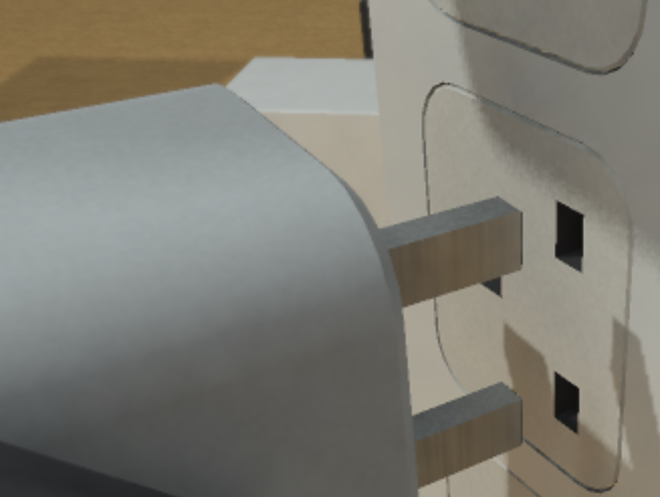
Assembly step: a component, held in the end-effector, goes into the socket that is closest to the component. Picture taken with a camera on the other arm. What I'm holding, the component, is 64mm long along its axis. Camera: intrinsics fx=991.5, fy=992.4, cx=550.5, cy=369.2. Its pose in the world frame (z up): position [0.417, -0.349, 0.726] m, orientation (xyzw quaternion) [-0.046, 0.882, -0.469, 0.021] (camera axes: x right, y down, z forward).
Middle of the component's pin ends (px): [467, 289]
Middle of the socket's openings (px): [517, 291]
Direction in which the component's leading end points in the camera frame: [0.82, -0.32, 0.47]
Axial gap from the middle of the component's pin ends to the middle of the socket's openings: 9.0 mm
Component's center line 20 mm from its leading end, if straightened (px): [302, 349]
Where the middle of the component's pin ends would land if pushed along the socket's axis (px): [532, 265]
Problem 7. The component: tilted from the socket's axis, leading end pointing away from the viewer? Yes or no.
No
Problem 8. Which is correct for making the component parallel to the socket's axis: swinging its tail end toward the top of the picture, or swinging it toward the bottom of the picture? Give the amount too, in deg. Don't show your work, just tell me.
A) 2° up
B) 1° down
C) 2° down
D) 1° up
C
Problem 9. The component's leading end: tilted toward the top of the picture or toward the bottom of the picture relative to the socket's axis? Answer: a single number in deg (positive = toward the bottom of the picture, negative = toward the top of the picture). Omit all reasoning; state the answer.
+2
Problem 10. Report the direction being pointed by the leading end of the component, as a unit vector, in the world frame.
[-0.76, -0.65, 0.00]
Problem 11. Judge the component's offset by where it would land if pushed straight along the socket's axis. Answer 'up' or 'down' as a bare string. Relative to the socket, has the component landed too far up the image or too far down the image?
up
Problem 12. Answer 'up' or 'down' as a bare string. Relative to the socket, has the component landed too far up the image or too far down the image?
up
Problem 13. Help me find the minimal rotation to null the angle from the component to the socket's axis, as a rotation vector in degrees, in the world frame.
[0, 0, 4]
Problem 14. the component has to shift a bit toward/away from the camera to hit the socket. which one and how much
away, 5.2 mm
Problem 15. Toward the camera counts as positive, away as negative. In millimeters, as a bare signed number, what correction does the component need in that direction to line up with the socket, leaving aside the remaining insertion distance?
-5.2
